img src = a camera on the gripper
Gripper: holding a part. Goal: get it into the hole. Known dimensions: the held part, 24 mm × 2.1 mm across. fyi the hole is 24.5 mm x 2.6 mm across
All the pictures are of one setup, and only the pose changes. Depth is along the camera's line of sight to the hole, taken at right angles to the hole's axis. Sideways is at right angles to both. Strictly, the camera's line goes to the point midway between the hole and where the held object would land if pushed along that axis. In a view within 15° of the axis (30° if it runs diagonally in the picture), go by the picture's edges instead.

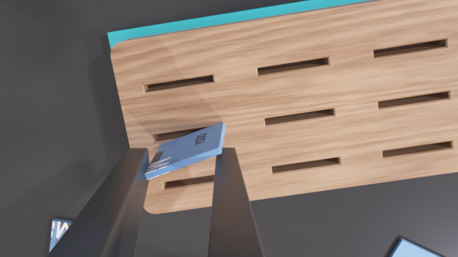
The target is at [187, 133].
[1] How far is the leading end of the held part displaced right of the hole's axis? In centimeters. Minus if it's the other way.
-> 0.21
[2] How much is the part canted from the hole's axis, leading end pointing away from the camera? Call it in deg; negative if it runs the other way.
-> 0
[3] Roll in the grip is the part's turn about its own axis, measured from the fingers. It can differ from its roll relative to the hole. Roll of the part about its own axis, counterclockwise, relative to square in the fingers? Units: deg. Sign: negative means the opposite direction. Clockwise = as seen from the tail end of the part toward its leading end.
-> 20

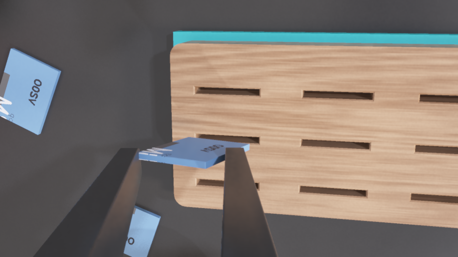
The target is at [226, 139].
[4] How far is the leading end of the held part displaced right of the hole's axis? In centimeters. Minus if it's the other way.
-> -0.03
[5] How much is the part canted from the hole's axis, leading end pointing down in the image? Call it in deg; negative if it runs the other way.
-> 5
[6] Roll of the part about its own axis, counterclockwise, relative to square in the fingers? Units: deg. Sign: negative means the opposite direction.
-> -2

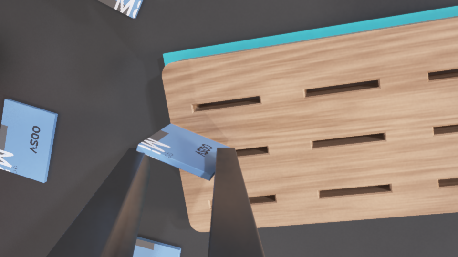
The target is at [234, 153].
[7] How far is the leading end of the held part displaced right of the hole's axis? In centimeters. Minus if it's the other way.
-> -1.16
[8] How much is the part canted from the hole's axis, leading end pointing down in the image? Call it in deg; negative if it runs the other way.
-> 0
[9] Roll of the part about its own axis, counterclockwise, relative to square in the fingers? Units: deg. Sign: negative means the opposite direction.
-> -20

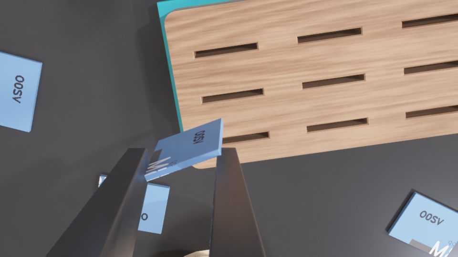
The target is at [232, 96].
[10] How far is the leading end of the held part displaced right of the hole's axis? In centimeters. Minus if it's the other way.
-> -1.45
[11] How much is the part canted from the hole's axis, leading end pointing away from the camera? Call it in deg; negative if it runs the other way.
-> 0
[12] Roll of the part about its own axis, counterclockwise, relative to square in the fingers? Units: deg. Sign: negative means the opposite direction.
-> 20

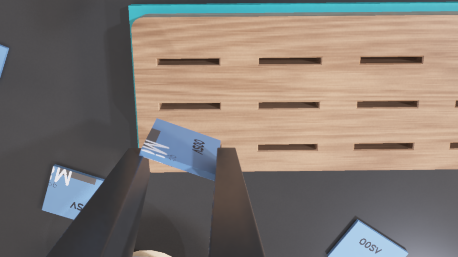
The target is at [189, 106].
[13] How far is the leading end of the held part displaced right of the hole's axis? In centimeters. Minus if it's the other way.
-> 0.16
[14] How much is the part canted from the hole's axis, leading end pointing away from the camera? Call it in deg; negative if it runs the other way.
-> 0
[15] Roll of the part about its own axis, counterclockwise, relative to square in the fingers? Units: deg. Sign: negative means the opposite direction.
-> -21

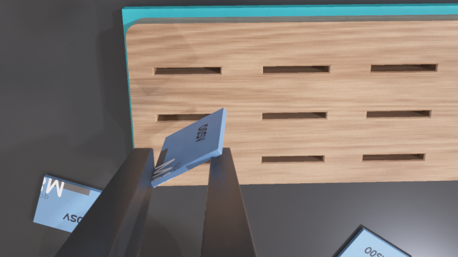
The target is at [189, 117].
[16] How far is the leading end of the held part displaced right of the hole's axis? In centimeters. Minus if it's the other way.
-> 0.28
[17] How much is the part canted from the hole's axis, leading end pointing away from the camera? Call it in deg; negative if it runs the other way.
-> -4
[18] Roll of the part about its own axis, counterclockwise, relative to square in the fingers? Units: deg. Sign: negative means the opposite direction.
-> 29

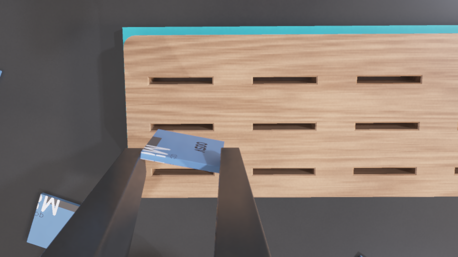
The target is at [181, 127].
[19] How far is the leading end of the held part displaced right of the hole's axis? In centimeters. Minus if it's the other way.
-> 0.52
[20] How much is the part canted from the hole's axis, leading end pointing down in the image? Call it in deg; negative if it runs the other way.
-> -2
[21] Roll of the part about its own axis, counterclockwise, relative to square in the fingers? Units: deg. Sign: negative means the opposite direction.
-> -11

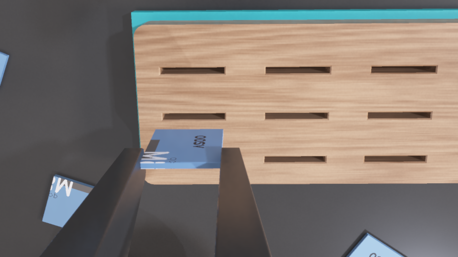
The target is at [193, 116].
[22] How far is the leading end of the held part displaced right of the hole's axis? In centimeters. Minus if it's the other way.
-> 0.00
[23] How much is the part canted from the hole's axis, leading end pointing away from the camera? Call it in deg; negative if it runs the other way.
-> 0
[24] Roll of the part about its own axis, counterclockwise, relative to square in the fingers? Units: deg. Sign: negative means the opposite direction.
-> 0
